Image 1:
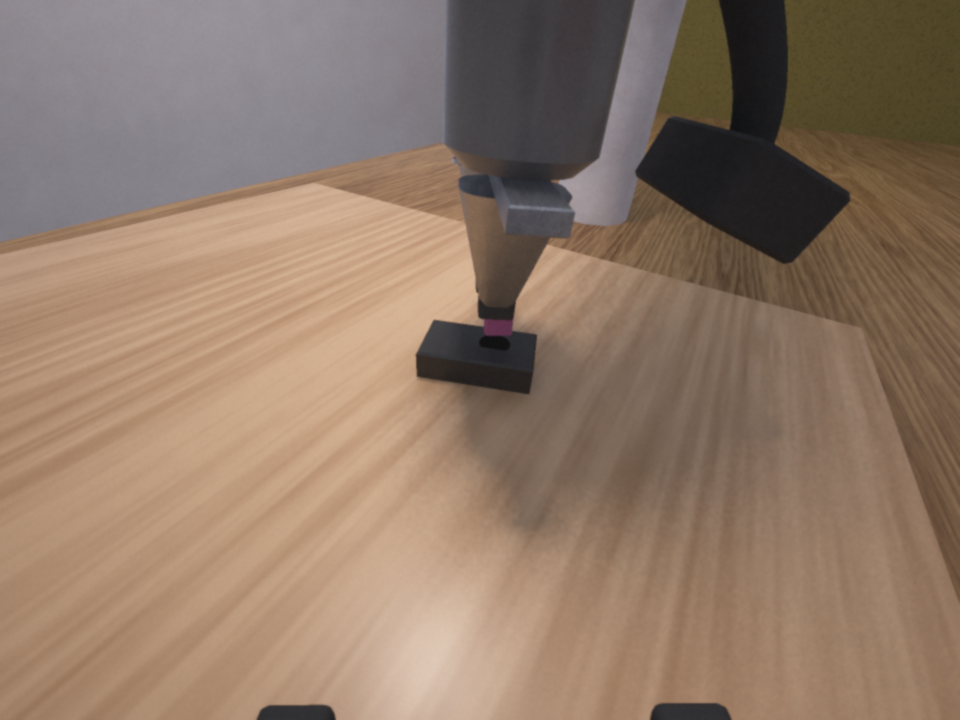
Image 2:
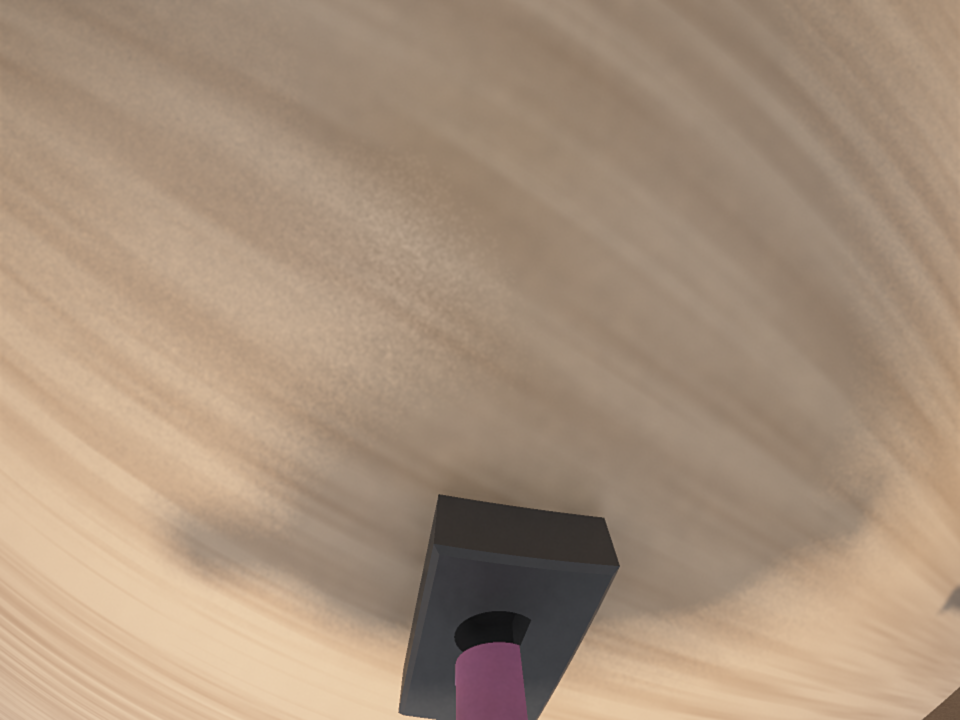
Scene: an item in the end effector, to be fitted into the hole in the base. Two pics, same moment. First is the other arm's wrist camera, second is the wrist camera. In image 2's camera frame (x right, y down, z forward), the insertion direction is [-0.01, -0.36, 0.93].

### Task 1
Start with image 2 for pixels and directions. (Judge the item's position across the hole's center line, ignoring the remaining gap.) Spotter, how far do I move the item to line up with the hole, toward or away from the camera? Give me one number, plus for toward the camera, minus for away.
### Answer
-1 mm
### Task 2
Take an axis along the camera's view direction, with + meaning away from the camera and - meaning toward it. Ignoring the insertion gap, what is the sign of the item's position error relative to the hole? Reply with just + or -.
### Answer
-
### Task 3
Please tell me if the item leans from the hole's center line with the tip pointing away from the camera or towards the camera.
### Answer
towards
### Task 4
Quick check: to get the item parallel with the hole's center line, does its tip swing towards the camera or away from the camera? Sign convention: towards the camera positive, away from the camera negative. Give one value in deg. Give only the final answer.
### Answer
-2
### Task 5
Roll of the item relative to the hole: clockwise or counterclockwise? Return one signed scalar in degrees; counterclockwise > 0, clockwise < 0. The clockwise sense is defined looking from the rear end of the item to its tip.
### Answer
+12
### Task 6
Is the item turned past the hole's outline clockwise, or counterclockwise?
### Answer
counterclockwise
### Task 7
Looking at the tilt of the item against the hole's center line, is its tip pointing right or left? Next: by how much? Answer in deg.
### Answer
1 degree left
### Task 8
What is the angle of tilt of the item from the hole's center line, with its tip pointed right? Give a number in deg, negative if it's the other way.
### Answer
-1
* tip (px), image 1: (497, 330)
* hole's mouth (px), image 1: (494, 343)
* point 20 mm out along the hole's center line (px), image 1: (498, 301)
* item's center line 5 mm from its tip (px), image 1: (498, 320)
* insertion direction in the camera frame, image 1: [-0.06, 0.81, 0.59]
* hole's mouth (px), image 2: (497, 637)
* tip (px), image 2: (495, 664)
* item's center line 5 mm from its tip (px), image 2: (497, 692)
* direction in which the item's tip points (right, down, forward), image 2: [-0.04, -0.39, 0.92]
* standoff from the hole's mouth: 6 mm
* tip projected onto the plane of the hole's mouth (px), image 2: (494, 634)
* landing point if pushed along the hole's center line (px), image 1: (496, 342)
